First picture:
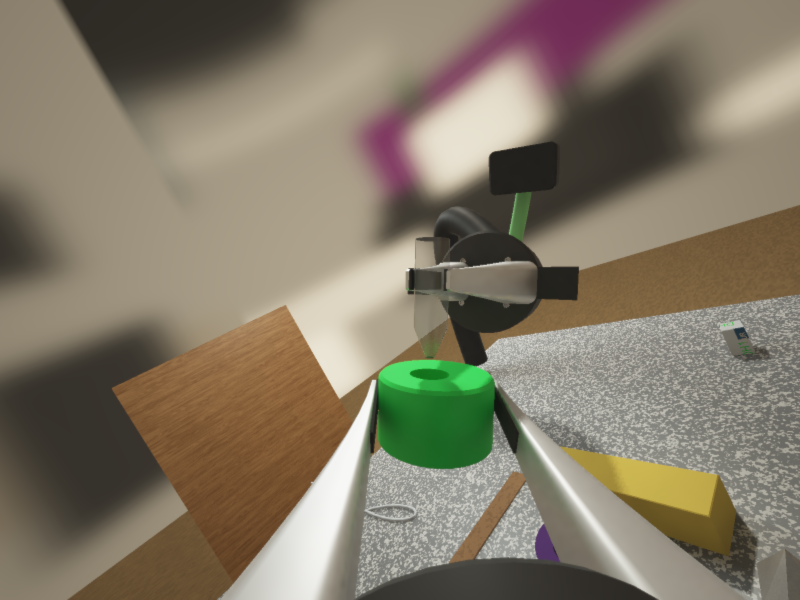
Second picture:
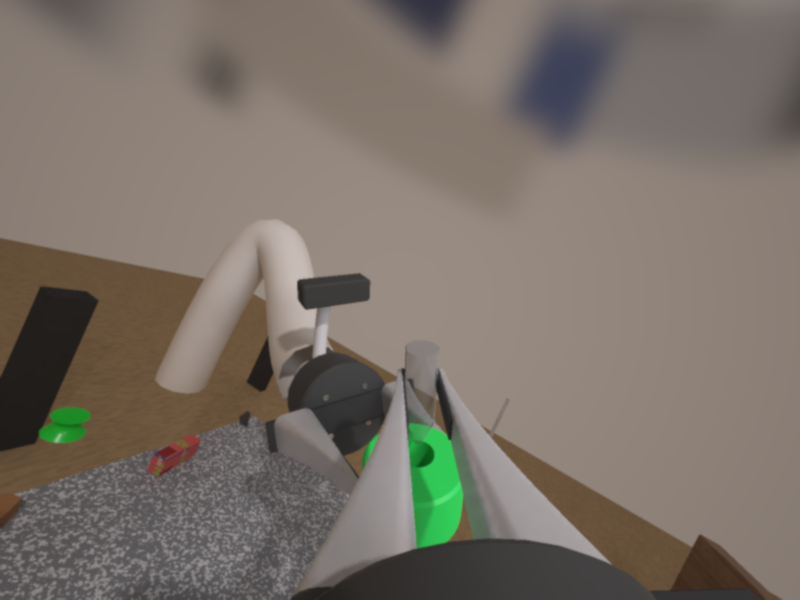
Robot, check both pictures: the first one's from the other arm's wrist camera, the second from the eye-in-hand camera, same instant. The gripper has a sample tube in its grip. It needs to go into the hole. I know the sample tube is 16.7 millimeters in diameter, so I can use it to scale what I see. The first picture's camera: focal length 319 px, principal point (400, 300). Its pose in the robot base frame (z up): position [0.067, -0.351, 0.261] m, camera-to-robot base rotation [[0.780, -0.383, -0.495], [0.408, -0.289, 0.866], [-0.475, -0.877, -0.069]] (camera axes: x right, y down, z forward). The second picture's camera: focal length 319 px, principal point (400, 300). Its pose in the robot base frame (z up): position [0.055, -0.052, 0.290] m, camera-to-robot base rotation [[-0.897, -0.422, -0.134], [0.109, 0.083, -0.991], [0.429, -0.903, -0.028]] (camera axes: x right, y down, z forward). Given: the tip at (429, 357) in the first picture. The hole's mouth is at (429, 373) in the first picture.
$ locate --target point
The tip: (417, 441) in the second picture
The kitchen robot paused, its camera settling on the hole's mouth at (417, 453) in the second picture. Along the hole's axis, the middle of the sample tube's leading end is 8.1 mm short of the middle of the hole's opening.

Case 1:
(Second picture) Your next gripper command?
It's lined up and straight, so push it straight in.
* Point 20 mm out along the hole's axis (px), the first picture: (430, 333)
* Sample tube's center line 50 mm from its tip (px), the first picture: (432, 255)
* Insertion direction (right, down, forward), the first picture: [-0.02, 1.00, 0.05]
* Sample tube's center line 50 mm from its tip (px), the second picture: (421, 361)
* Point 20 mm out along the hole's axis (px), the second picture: (418, 423)
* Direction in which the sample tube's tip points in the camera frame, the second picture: [-0.02, 0.94, 0.33]
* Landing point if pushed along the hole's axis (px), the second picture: (417, 453)
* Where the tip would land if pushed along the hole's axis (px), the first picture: (429, 373)
